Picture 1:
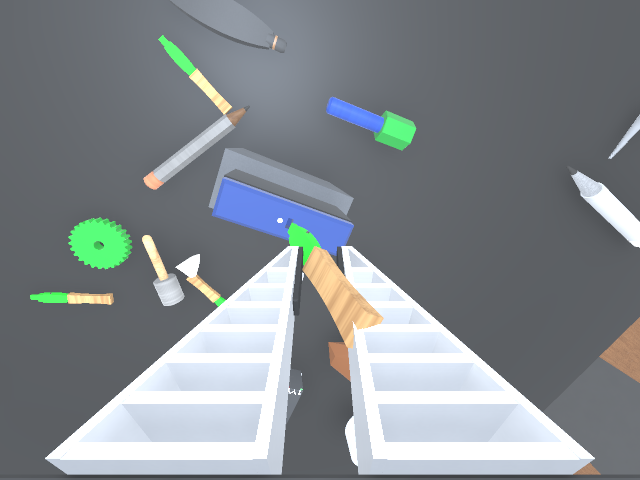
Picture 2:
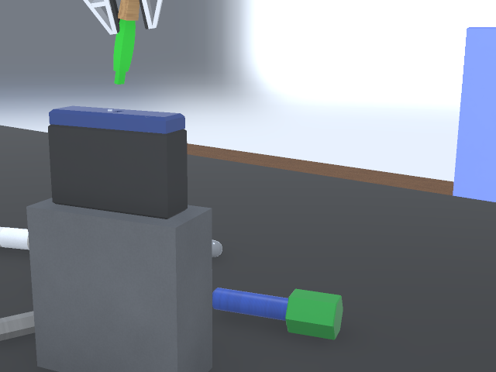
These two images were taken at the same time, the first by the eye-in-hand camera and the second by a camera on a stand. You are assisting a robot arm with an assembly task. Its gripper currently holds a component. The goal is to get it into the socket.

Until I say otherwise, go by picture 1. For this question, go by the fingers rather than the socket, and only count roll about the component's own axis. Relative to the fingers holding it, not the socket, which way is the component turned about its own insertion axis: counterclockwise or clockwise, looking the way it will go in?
Clockwise
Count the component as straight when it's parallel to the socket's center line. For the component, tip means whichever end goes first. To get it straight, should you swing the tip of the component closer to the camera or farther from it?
farther
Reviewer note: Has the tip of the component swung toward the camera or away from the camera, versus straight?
The tip has swung 7° toward the camera.
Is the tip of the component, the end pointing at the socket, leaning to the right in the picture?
No
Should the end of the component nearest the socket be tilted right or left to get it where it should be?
right
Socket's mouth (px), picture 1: (289, 223)
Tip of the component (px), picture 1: (292, 227)
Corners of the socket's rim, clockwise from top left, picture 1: (288, 217), (293, 219), (290, 229), (284, 227)
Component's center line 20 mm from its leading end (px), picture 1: (308, 250)
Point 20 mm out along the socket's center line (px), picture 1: (292, 239)
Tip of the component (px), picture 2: (119, 83)
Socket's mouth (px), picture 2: (118, 111)
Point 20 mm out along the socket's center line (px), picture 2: (116, 61)
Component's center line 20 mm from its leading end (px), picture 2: (125, 34)
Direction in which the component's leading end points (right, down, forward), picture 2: [-0.19, 0.93, 0.32]
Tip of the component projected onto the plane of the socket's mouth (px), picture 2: (120, 111)
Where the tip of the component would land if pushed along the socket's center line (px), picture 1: (290, 220)
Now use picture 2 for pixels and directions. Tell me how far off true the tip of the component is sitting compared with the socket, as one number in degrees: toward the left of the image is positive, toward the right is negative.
9°
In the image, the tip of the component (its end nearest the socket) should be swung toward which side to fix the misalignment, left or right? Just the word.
right
